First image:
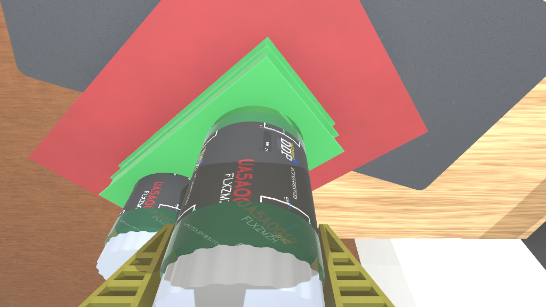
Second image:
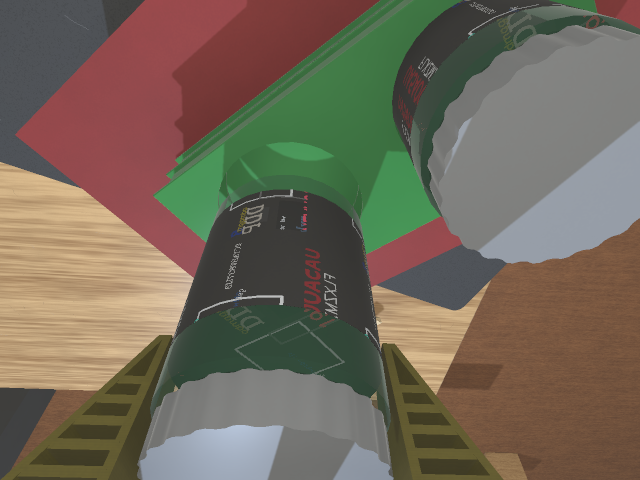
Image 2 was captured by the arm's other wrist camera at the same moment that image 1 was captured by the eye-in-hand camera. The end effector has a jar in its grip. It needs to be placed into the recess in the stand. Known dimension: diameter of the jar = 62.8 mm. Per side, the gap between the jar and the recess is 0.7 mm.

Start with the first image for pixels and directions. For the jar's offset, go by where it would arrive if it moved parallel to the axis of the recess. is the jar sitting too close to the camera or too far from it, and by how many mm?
too close to the camera, 5.3 mm
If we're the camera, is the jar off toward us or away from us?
toward us
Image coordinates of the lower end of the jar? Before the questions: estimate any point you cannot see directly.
[254, 154]
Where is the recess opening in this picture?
[256, 147]
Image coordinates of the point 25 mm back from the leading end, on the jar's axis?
[252, 182]
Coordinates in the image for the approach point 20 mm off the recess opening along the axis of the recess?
[254, 167]
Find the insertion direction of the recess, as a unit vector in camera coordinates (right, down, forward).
[0.00, -0.64, 0.77]
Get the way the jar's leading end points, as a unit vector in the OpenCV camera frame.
[0.00, -0.63, 0.78]
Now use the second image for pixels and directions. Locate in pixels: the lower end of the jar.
[288, 237]
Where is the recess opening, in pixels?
[290, 209]
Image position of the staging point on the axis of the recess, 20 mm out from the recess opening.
[288, 237]
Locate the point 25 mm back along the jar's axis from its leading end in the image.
[285, 278]
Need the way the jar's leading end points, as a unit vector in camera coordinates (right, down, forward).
[0.00, -0.63, 0.78]
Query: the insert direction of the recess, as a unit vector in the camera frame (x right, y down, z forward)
[0.00, -0.62, 0.79]
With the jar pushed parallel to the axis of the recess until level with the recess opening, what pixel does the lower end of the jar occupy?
[290, 219]
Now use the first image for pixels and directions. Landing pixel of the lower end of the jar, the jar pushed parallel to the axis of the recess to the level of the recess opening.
[255, 141]
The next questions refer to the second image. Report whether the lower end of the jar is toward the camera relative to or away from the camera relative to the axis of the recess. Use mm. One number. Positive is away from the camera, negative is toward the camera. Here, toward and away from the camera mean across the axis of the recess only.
5.3
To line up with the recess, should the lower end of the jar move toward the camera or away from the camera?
toward
